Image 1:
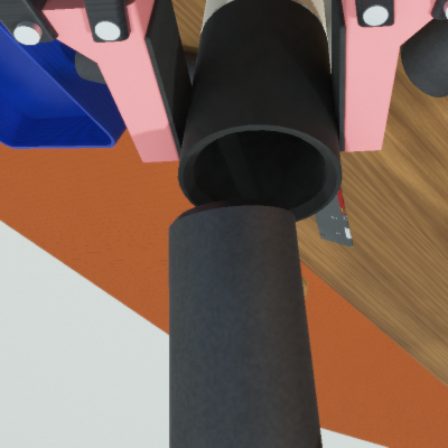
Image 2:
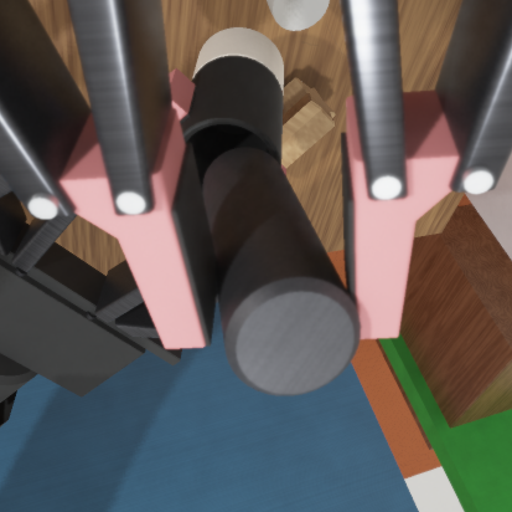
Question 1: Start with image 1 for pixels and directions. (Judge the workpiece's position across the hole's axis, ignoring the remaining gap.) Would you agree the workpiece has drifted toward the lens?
No
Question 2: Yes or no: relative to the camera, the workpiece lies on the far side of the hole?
Yes
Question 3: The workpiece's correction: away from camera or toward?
Toward the camera.
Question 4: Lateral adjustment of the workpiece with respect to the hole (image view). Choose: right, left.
Right
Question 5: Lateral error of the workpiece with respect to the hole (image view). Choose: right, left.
Left
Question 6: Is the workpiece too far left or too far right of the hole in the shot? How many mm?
Left, 6 mm
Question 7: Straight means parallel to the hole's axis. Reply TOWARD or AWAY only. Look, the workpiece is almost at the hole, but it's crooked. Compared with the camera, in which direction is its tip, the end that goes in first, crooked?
TOWARD
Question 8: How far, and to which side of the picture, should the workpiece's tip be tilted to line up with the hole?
7° to the right
